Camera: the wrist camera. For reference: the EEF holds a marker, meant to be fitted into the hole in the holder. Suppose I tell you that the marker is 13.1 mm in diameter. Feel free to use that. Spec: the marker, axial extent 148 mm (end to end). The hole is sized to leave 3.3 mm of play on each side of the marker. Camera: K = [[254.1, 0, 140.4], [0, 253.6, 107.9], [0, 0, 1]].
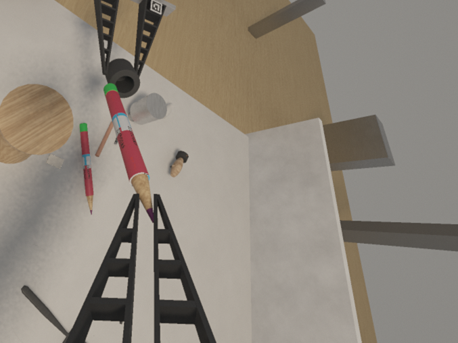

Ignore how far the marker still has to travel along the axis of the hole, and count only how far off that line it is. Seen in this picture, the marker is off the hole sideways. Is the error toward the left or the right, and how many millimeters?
Toward the left, 15.6 mm
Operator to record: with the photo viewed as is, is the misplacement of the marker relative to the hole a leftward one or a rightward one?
Leftward
